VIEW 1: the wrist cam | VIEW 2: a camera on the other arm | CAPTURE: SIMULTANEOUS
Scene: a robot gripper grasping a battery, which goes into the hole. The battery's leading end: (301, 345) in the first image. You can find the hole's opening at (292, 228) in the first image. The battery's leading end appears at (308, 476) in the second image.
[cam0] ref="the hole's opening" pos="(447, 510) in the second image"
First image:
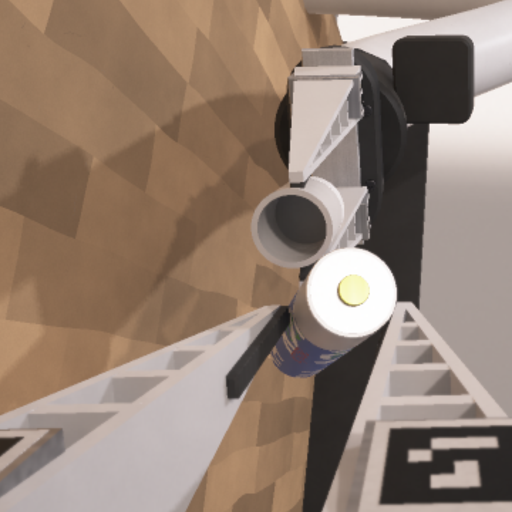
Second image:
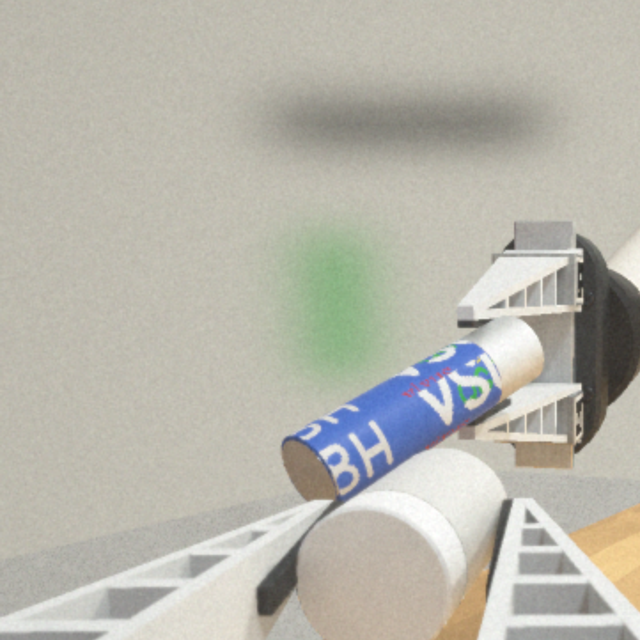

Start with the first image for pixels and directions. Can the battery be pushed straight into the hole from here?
Not yet. Tilt the battery's rear end 18° left and 29° down in the image, pivoting on its tip. Shift the battery 3.1 mm left and 31.9 mm up in the image. Then slide it straight in.
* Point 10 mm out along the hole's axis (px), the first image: (285, 235)
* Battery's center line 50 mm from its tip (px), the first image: (337, 307)
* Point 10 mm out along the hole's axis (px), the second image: (462, 494)
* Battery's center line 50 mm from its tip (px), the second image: (477, 372)
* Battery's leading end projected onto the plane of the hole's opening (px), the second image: (284, 490)
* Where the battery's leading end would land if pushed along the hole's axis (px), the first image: (306, 333)
